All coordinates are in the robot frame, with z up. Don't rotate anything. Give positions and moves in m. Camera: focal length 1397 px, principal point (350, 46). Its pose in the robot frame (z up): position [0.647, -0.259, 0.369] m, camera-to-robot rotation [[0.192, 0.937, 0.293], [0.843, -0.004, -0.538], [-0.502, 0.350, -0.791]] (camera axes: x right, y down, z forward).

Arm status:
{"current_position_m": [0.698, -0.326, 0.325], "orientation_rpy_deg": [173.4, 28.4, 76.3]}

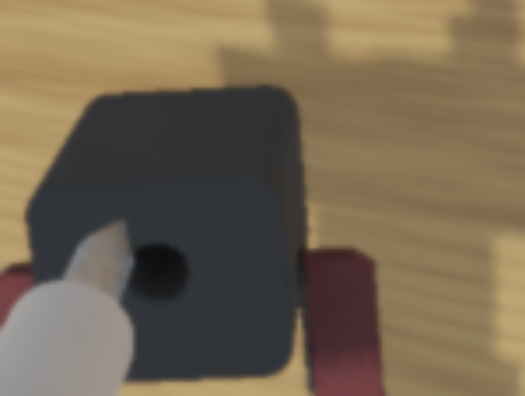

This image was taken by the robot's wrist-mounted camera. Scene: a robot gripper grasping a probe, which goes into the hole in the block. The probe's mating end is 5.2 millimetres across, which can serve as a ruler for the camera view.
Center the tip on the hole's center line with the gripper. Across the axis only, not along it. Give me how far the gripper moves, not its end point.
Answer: [0.007, 0.002, -0.001]
